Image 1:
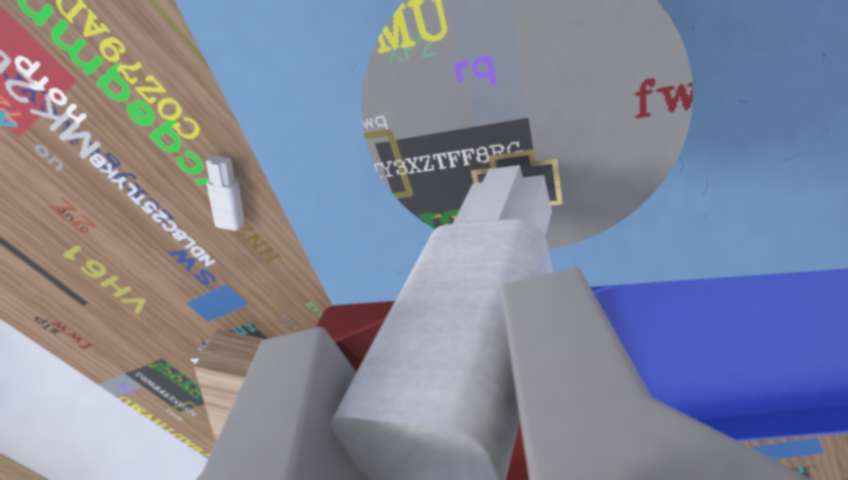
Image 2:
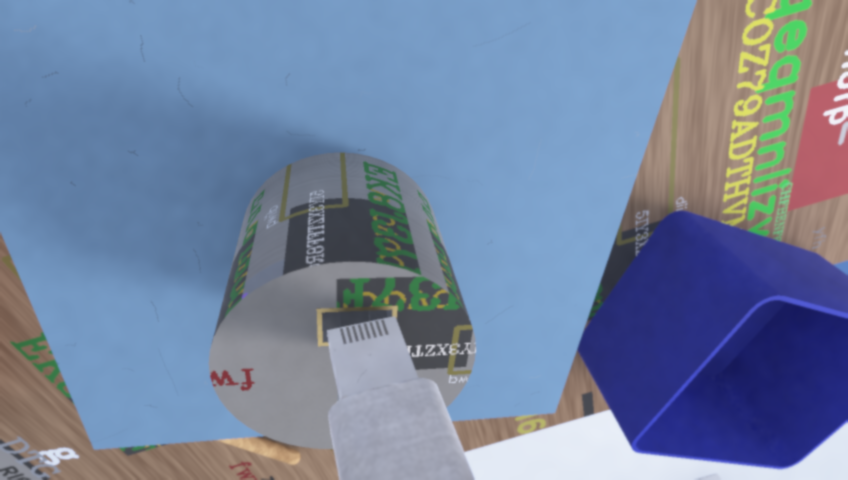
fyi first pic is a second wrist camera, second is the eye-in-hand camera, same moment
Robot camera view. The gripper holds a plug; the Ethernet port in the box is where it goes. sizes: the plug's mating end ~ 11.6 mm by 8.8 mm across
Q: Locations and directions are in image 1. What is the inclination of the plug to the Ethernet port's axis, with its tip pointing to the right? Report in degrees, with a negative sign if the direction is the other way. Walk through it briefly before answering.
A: Tip at (512, 196)
30 mm back along its center line: (461, 330)
If it were straight, that would be at (503, 340)
The difference has a component of 42.6 px to the left
At about 8.56 px/mm, that's 42.6 / 8.56 = 5.0 mm
Its rear end leans asin(5.0 / 30) = 10° that way, so its tip points to the right
Final answer: +10
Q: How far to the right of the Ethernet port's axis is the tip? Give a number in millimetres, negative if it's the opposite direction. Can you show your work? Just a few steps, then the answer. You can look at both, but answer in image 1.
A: Tip at (512, 196), Ethernet port at (517, 187)
Gap along the axis ≈ 2.4 mm
Pushed straight in, it lands at (512, 188)
Its miss has a component of 4.3 px to the left
Scale that way ≈ 6.15 px/mm
Offset = 4.3 / 6.15 = 0.7 mm
Final answer: -0.7
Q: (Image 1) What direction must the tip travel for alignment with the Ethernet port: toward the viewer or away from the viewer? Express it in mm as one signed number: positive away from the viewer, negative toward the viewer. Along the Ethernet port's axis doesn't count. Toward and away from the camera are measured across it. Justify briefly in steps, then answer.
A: Image 1: tip at (512, 196), Ethernet port at (517, 187)
Image 2: tip at (362, 335), Ethernet port at (357, 326)
Let g be the gap along the axis, d the offset away from image 1's camera, and s the offset to the right in image 1
s ≈ -0.7 mm
In image 1 it looks 1.5 mm out along the axis: 0.55 g + 0.84 d + 0.01 s = 1.5
In image 2 it looks 1.7 mm out along the axis: 0.68 g - 0.71 d - 0.19 s = 1.7
Solving: g = 2.5 mm, d = 0.2 mm
Final answer: -0.2
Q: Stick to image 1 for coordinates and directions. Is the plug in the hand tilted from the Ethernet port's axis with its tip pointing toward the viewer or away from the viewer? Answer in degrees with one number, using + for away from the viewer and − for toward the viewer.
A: +1
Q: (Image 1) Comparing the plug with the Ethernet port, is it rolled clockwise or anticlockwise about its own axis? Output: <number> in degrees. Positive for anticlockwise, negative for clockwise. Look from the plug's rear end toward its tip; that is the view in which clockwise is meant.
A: +4
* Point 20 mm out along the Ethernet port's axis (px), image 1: (513, 268)
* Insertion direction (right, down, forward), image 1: [0.16, -0.63, 0.76]
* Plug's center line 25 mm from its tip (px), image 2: (401, 469)
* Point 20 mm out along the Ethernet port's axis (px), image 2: (364, 422)
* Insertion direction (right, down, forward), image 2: [-0.16, -0.55, 0.82]
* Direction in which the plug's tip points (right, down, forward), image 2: [-0.31, -0.58, 0.75]
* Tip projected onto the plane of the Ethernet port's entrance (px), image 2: (361, 325)
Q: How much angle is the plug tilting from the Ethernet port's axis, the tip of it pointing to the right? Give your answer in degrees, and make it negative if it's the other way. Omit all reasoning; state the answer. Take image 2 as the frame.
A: -9
